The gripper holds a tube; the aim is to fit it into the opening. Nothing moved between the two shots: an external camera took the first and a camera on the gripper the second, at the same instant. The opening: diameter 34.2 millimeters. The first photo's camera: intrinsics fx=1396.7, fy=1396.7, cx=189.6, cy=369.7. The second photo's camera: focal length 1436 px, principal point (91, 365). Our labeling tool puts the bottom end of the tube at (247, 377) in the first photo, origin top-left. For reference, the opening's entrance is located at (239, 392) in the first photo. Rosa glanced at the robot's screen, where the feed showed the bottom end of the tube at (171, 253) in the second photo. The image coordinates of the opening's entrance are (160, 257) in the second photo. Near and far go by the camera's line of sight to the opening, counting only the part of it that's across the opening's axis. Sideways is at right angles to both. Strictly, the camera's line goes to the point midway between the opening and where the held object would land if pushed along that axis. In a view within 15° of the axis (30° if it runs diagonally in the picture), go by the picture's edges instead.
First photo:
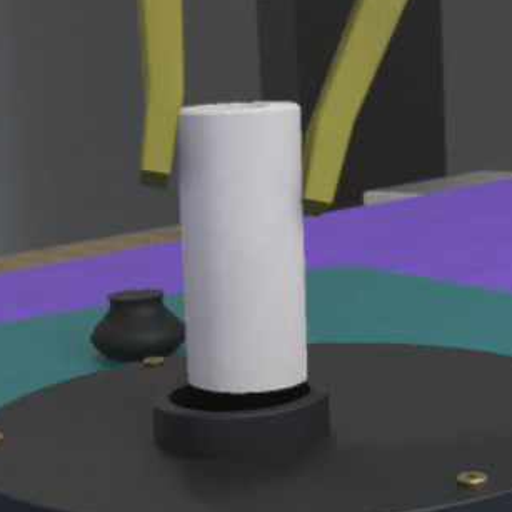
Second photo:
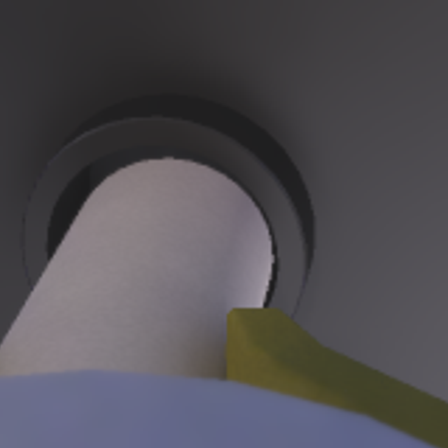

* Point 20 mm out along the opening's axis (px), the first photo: (233, 310)
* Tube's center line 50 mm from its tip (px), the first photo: (239, 168)
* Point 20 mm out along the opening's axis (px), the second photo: (129, 318)
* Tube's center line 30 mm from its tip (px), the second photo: (130, 352)
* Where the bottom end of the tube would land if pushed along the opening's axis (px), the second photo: (176, 245)
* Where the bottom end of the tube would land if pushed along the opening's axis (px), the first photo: (248, 389)
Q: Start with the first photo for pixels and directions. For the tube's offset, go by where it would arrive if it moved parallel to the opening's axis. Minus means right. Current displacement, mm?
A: -2 mm
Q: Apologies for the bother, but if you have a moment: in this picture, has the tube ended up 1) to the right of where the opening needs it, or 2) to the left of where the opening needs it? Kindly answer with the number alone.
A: 1
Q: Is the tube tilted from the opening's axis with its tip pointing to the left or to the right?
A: Left
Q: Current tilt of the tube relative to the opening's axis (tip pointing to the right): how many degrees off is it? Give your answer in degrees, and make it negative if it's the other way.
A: -2
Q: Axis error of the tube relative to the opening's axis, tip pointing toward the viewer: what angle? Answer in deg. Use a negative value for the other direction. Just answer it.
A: 0
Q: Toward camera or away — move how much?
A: 2 mm toward the camera.
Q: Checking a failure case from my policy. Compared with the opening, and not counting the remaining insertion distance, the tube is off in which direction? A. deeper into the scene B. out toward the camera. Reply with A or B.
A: A
